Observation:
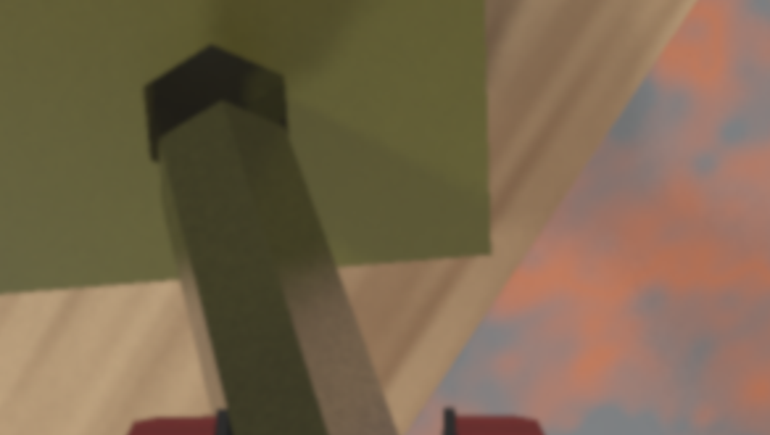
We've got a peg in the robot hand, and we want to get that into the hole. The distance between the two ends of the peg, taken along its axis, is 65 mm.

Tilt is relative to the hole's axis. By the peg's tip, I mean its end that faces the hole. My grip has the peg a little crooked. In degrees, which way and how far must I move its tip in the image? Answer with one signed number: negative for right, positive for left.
-8°
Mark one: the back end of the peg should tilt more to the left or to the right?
left
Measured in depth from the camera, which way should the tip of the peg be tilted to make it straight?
Away from the camera
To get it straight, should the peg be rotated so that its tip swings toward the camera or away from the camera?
Away from the camera
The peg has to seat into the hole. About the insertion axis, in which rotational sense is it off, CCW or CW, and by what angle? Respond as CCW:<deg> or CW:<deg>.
CW:3
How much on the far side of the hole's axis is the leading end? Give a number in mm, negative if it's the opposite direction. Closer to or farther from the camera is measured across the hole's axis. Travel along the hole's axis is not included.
0.6
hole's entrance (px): (217, 118)
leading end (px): (222, 163)
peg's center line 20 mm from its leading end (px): (263, 300)
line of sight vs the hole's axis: 24°
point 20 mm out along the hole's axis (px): (219, 232)
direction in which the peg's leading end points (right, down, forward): [-0.23, -0.44, 0.87]
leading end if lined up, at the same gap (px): (217, 157)
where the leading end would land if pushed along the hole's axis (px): (221, 124)
